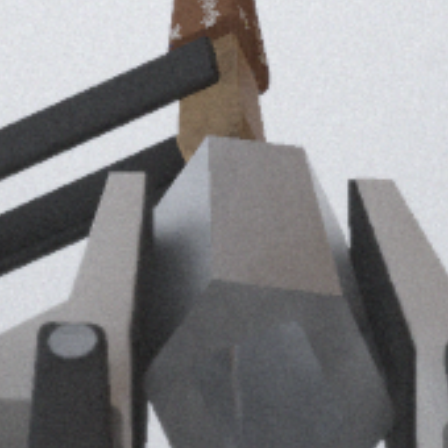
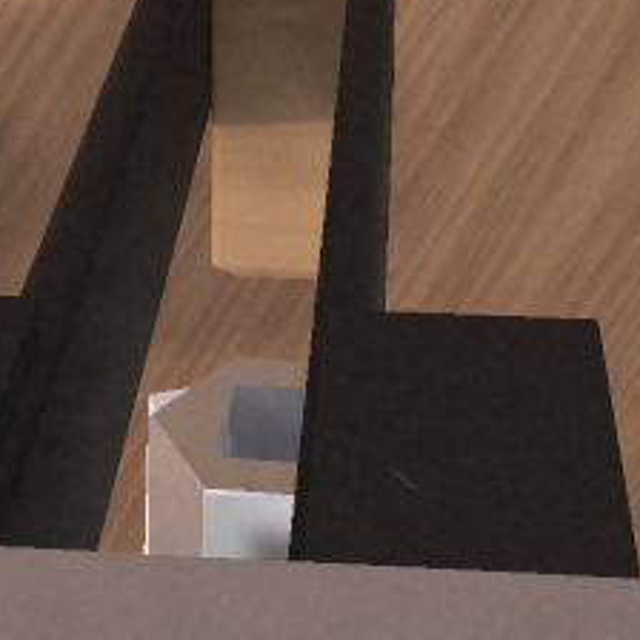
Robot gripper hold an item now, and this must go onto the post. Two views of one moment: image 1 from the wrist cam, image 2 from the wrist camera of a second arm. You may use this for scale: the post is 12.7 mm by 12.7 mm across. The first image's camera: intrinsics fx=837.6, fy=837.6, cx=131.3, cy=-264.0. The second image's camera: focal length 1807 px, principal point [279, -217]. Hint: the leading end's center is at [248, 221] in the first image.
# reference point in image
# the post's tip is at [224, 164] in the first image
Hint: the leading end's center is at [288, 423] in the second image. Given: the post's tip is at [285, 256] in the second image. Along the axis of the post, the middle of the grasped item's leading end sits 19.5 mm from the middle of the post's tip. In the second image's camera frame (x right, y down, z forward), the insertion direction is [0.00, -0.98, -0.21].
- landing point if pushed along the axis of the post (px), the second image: [289, 240]
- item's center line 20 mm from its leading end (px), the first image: [258, 316]
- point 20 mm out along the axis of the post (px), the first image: [228, 232]
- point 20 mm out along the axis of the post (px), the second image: [284, 446]
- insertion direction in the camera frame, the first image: [0.08, 0.01, 1.00]
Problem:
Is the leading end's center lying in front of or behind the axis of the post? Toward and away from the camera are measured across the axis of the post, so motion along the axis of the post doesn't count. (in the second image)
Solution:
behind
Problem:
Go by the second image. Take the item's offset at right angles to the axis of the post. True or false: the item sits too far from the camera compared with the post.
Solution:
True
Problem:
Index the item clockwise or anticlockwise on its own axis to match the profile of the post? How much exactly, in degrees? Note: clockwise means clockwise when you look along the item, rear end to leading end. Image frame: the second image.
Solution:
1° clockwise
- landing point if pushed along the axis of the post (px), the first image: [241, 155]
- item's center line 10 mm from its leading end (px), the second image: [286, 513]
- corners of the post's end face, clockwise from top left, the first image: [183, 147], [239, 123], [265, 181], [209, 204]
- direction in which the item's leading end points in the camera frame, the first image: [0.07, -0.01, 1.00]
